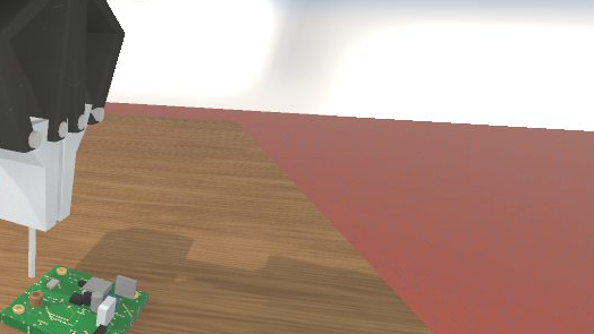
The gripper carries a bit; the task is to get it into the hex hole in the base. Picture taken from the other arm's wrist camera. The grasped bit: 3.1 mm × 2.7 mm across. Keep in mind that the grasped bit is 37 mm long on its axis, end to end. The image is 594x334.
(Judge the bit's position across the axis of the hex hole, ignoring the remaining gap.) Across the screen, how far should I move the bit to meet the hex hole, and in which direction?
2.0 mm to the right

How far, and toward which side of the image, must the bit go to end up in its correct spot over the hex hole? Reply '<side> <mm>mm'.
right 2.0mm

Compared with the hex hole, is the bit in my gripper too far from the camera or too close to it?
It's too far from the camera.
